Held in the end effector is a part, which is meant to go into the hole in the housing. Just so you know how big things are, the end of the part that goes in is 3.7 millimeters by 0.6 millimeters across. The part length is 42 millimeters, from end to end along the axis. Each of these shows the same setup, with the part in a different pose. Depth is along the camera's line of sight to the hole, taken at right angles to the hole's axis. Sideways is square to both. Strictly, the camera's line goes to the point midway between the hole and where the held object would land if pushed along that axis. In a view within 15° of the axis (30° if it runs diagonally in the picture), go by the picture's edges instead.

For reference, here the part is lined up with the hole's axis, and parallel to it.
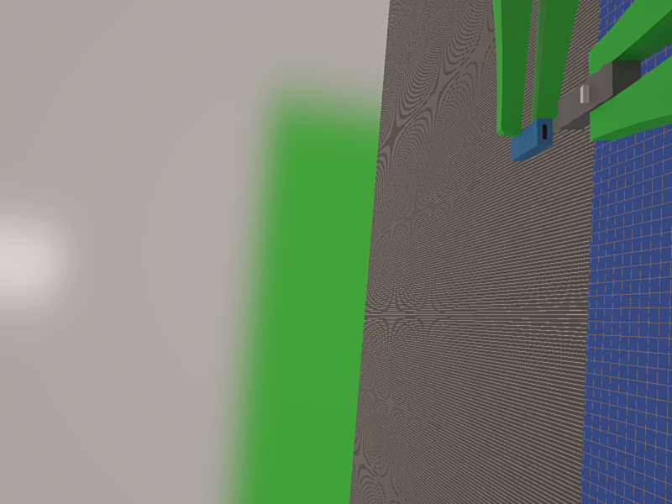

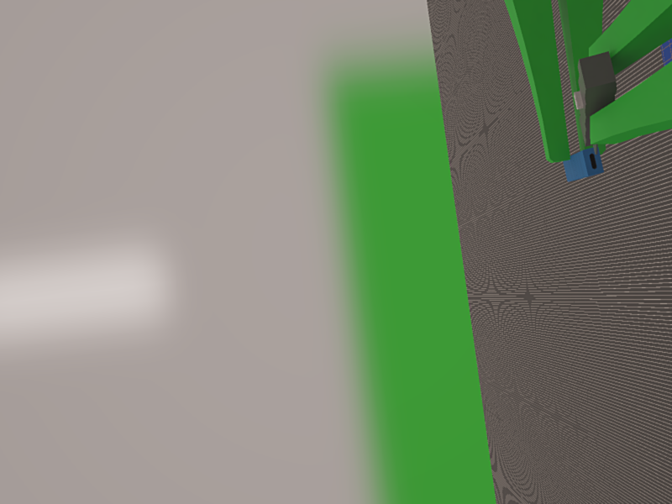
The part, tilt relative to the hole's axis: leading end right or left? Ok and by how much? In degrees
right, 13°
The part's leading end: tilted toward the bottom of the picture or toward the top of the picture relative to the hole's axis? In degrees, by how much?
down, 15°
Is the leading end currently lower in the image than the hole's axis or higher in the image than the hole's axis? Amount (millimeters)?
higher, 2 mm
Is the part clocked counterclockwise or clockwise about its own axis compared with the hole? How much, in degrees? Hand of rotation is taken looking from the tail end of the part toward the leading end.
clockwise, 3°
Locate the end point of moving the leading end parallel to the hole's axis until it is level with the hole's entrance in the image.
(584, 153)

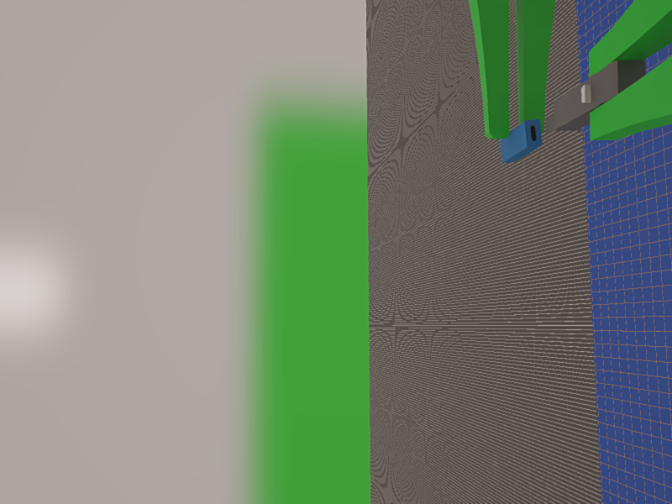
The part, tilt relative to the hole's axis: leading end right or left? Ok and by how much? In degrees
left, 4°
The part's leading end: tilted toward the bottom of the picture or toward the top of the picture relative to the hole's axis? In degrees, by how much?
down, 1°
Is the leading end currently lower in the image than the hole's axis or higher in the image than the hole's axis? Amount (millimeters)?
0 mm
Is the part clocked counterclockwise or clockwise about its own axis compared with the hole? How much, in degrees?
clockwise, 5°
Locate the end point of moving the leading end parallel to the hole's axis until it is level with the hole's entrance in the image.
(538, 132)

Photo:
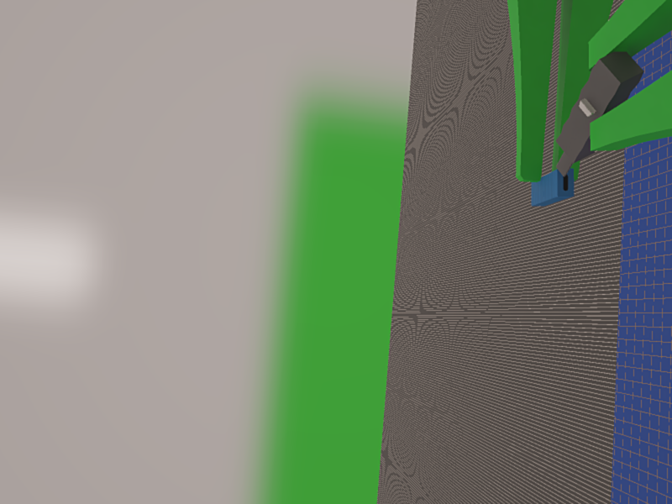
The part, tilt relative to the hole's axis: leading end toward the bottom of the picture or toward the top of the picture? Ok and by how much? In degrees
down, 19°
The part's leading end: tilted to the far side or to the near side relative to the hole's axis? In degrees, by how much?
near side, 9°
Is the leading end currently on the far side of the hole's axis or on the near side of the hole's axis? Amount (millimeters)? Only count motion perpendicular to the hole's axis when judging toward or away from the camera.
near side, 1 mm
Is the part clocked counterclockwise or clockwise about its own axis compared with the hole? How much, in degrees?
counterclockwise, 28°
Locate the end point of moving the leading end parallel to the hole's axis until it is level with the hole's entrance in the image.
(558, 172)

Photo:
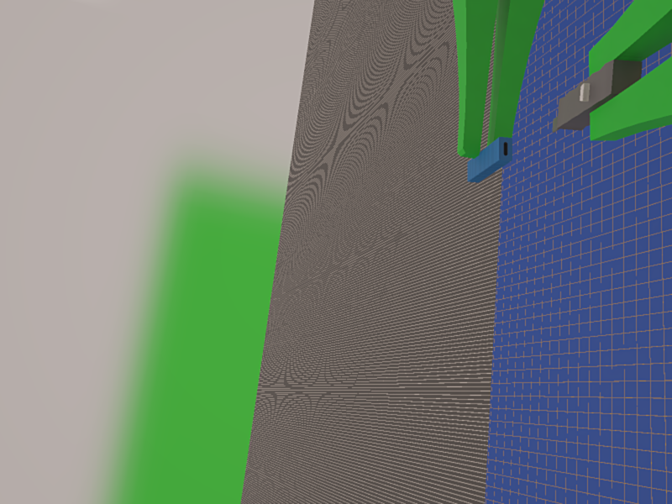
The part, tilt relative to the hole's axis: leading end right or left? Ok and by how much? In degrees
right, 10°
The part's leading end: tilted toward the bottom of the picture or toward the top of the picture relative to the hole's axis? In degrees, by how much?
up, 7°
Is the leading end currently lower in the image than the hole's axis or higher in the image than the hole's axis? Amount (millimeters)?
lower, 3 mm
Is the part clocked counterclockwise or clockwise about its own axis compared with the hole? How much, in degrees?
clockwise, 2°
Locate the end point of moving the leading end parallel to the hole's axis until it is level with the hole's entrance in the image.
(507, 157)

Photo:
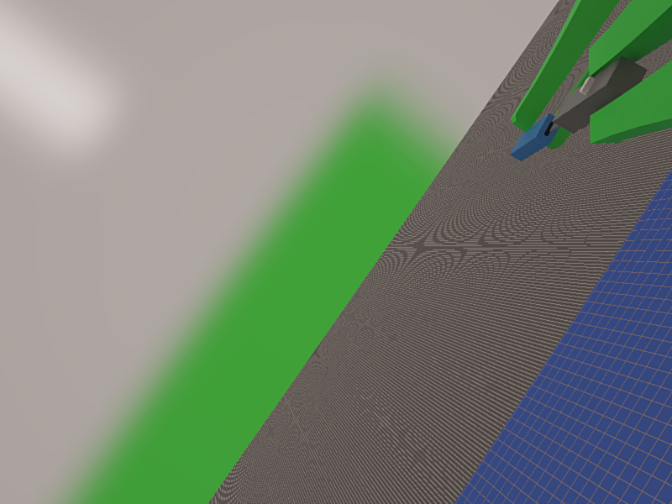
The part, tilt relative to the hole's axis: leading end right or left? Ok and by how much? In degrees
0°
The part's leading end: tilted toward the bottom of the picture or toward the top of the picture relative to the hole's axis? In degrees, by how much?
0°
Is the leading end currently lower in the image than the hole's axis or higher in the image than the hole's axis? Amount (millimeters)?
0 mm
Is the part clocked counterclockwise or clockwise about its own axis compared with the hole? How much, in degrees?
0°
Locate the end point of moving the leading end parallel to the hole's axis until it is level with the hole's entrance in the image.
(549, 128)

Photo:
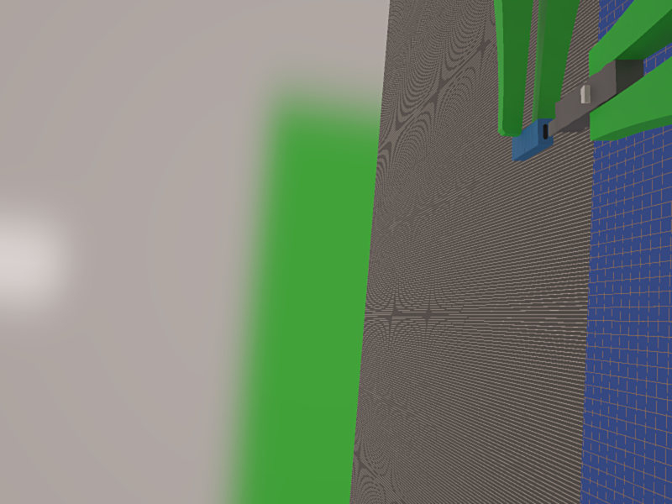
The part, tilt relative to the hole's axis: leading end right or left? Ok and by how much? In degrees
left, 2°
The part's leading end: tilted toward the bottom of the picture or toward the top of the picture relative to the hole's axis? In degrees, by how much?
down, 2°
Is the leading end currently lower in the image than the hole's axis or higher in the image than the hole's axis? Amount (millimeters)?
lower, 2 mm
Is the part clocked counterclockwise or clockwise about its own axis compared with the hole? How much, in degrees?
0°
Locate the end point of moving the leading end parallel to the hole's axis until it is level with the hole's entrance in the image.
(537, 137)

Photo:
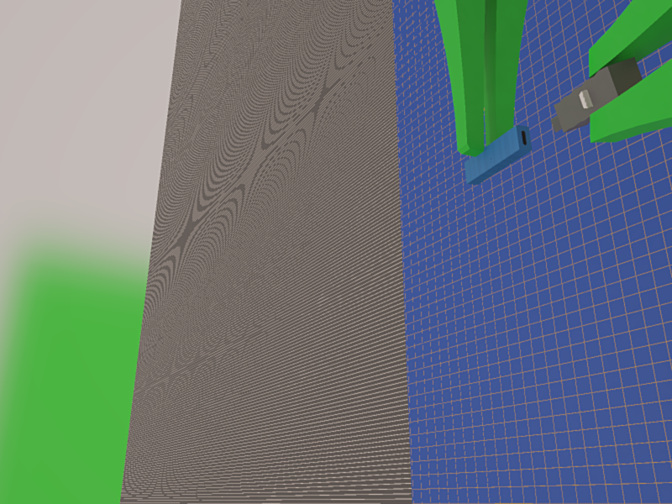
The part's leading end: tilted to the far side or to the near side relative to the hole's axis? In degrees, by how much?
far side, 26°
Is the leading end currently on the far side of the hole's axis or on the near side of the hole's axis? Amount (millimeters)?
0 mm
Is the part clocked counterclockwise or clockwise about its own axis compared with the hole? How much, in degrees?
counterclockwise, 19°
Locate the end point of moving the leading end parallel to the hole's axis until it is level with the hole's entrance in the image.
(528, 142)
